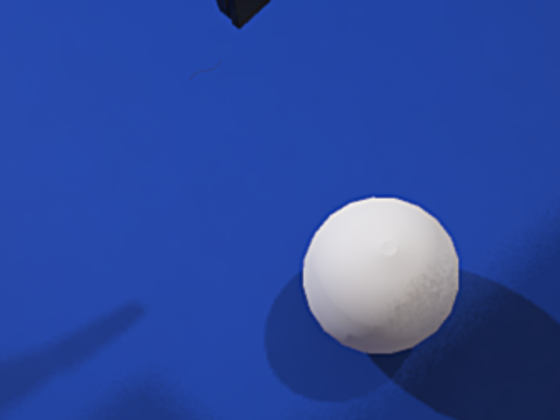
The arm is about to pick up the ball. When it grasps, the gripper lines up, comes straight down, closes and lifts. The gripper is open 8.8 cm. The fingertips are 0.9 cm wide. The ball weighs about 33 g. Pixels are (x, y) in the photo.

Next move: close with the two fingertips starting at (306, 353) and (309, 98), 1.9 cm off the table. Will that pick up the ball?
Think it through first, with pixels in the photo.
Way in: clear.
The fingers overlap it by 2.0 cm from their tips.
They only catch its edge, so the first finger pushes it aside.
Answer: No
